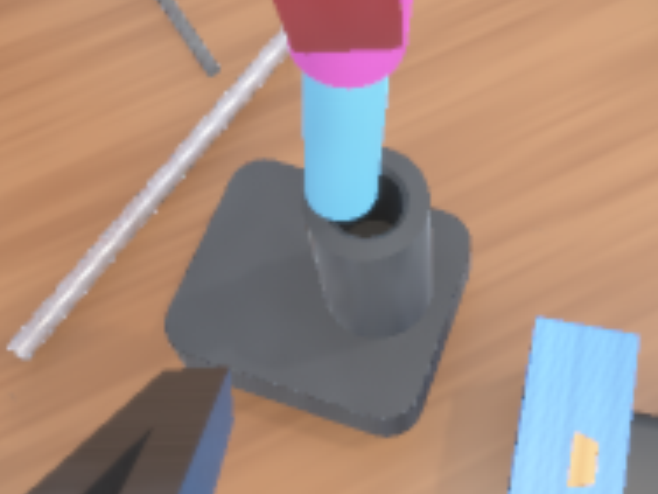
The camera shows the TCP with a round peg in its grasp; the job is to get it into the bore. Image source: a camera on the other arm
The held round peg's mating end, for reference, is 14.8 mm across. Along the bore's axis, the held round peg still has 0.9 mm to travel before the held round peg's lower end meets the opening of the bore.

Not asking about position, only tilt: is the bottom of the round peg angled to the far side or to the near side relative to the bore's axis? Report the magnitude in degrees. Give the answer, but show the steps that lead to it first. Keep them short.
If it were straight, the round peg would be seen about 27° from end-on
It's seen about 26° from end-on
Its upper end leans 27 - 26 = 1° to the near side, so its bottom points to the far side
Answer: Far side, 1°
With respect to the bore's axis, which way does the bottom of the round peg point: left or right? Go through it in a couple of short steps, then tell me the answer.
Bottom at x=341, y=187
50 mm back along its center line: x=346, y=57
If it were straight, that would be at x=316, y=53
The difference has a component of 28.7 px right
At about 6.01 px/mm, that's 28.7 / 6.01 = 4.8 mm
Its upper end leans asin(4.8 / 50) = 6° that way, so its bottom points left
Answer: Left
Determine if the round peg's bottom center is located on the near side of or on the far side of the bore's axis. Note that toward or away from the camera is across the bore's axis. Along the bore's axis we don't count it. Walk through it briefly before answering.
Bottom at x=341, y=187, bore at x=366, y=201
Gap along the axis ≈ 0.9 mm
Pushed straight in, it lands at x=341, y=189
Its miss has a component of 15.5 px to the far side
Scale that way ≈ 4.38 px/mm
Offset = 15.5 / 4.38 = 3.5 mm
Answer: Far side
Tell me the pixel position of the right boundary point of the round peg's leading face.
x=376, y=183
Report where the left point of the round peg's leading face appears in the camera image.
x=305, y=192
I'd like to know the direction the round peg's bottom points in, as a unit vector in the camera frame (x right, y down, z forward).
[-0.09, 0.49, 0.87]
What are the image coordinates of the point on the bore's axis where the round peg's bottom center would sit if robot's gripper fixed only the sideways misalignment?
x=366, y=199
